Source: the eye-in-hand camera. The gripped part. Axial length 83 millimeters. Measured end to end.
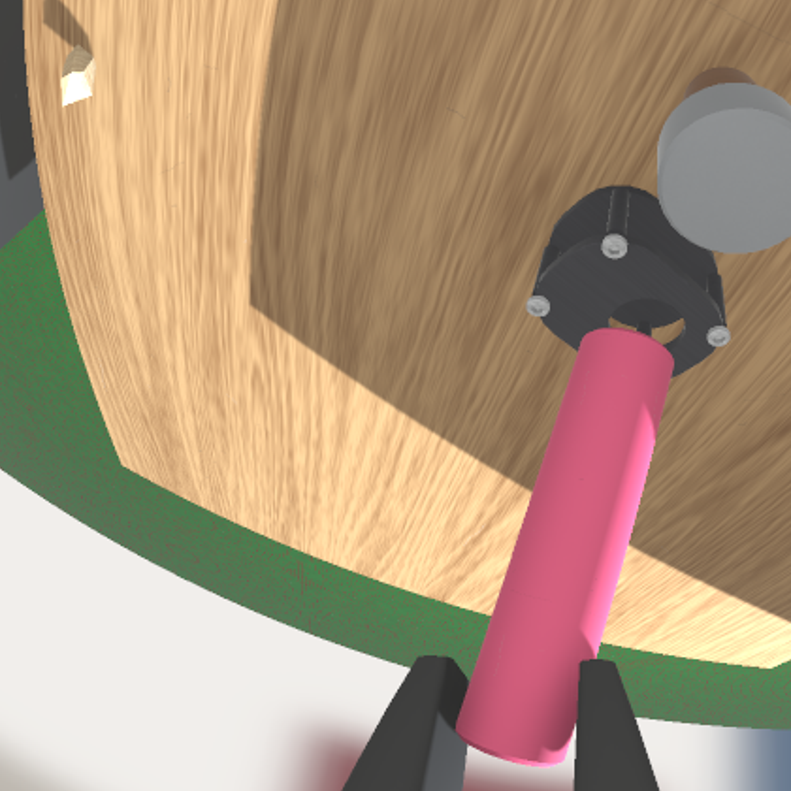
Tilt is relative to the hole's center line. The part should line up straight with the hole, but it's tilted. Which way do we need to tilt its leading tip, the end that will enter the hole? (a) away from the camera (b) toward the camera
a
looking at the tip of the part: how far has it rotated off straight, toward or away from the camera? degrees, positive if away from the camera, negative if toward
-19°
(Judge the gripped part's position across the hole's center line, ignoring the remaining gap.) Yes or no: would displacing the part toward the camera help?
No
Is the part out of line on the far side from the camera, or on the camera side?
On the camera side, 25 mm.
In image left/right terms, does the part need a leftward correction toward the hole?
No
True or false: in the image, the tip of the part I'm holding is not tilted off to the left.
True
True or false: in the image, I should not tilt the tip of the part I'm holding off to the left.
False
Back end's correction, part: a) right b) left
a
